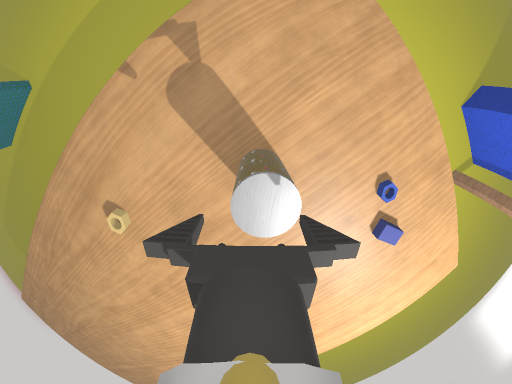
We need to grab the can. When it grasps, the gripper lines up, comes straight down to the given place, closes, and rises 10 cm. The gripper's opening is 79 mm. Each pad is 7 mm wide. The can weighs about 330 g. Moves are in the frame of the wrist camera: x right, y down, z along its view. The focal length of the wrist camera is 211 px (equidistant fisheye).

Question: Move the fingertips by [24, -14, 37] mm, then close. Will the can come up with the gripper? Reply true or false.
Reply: false

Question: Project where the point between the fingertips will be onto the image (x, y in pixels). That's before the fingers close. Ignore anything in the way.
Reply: [277, 199]

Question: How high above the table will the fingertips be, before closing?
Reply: 106 mm

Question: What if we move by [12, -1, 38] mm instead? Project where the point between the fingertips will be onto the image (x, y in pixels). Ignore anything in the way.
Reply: [264, 212]

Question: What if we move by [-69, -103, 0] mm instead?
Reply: [176, 101]

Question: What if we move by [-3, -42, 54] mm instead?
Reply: [250, 173]

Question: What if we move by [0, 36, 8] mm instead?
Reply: [252, 258]

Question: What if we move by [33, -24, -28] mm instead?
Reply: [299, 188]

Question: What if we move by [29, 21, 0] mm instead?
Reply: [286, 243]

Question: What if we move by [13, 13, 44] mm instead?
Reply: [264, 225]

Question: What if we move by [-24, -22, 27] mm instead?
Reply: [227, 191]
